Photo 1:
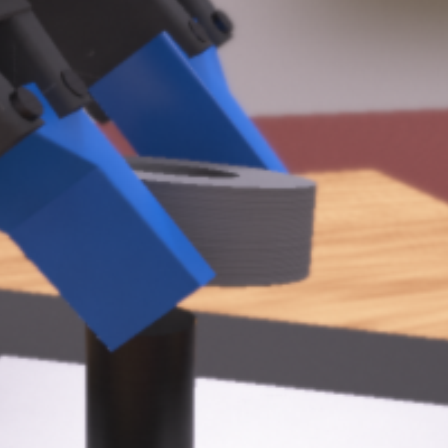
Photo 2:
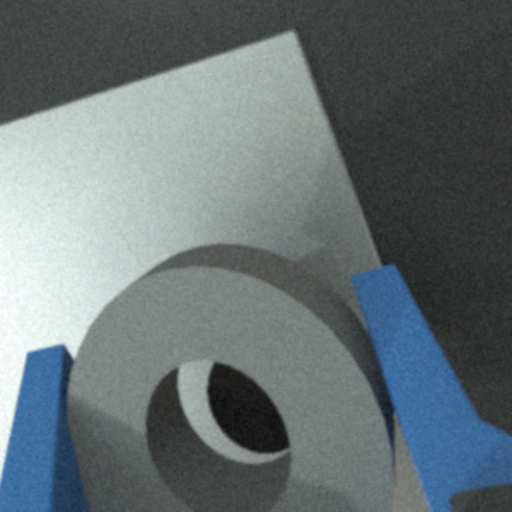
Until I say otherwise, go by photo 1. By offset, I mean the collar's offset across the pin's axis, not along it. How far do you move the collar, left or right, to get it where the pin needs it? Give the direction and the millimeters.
4.4 mm left
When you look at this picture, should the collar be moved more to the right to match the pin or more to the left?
left
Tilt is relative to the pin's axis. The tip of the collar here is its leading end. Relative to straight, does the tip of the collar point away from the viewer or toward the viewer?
toward
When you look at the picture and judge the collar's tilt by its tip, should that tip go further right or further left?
The tip should go further right.
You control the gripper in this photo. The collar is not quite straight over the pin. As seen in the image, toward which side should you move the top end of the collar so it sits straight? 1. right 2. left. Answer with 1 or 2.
2
